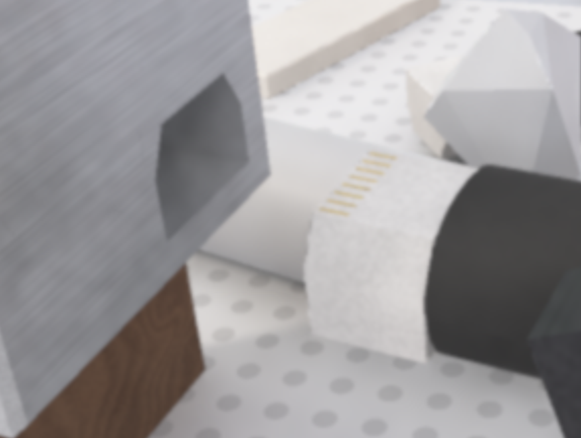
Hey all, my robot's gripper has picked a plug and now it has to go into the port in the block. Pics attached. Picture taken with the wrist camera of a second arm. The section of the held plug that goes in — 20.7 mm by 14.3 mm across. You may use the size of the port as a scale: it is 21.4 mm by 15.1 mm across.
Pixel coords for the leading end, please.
(346, 232)
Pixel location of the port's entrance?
(202, 150)
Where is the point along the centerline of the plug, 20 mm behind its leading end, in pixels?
(509, 268)
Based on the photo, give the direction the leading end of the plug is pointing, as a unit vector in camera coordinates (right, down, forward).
[-0.91, -0.21, 0.36]
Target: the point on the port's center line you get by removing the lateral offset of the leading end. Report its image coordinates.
(382, 181)
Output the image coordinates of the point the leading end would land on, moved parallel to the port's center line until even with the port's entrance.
(159, 196)
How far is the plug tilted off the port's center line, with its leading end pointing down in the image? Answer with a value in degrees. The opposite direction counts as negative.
-1
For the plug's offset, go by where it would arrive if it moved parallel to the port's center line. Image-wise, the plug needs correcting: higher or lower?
Higher
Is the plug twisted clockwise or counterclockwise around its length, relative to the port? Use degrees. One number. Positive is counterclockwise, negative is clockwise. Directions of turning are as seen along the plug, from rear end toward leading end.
1
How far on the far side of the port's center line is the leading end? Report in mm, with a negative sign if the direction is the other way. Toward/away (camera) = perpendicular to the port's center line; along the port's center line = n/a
-8
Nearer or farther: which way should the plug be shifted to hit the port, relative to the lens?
Farther
